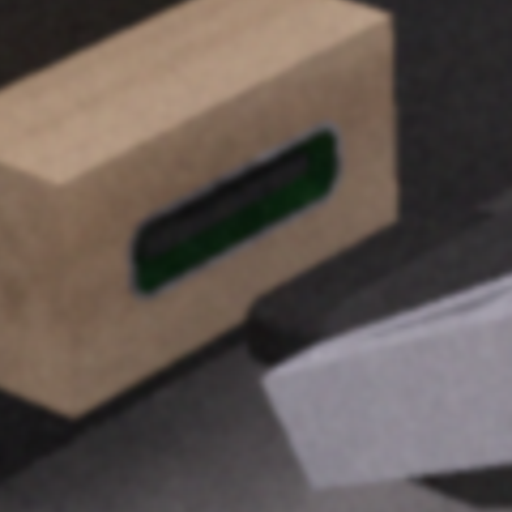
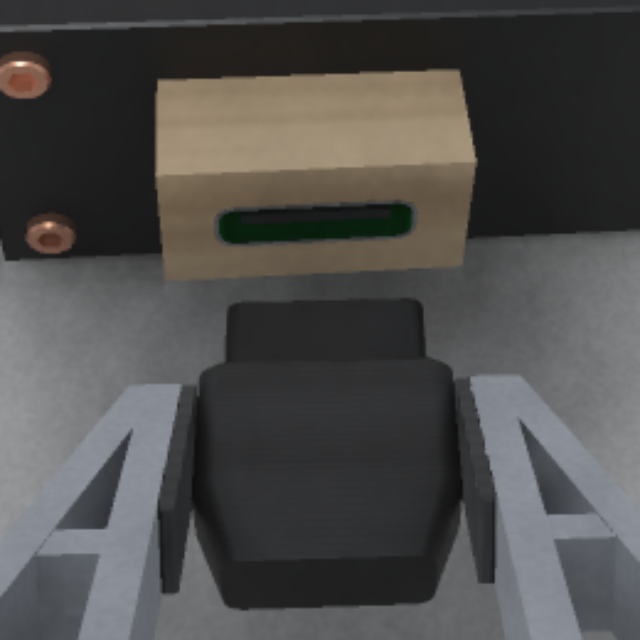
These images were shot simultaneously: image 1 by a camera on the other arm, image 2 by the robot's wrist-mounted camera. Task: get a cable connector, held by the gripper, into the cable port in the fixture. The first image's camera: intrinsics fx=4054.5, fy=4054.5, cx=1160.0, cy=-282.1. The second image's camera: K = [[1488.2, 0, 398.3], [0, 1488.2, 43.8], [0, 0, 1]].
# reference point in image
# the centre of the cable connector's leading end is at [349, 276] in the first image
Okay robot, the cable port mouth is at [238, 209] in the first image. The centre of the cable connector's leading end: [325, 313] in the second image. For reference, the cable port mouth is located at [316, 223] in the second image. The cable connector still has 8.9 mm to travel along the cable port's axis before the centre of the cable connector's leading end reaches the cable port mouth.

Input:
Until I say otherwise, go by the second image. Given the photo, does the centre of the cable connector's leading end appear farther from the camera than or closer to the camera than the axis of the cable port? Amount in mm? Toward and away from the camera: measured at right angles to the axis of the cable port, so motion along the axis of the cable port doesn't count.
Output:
farther, 2.0 mm
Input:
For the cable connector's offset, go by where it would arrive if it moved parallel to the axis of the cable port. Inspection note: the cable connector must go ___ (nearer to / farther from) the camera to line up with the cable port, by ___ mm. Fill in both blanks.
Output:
Nearer to, 2.0 mm
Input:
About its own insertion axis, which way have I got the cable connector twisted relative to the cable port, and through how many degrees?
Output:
Counterclockwise, through 2 degrees.
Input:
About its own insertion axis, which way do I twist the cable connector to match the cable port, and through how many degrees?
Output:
Clockwise, through 2 degrees.
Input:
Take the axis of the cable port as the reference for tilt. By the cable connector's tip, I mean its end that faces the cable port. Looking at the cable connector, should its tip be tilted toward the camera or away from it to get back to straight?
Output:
toward
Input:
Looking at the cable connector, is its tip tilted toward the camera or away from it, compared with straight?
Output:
away
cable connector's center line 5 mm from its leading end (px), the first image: [408, 298]
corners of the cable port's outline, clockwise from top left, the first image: [130, 230], [336, 121], [338, 189], [134, 302]
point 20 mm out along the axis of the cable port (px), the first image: [485, 300]
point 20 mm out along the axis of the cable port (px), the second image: [331, 408]
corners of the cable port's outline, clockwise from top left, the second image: [218, 211], [413, 202], [410, 234], [220, 244]
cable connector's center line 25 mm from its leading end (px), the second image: [328, 569]
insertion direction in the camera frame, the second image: [-0.10, -0.70, 0.70]
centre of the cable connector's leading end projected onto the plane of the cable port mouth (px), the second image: [318, 236]
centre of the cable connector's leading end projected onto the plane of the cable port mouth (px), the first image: [242, 236]
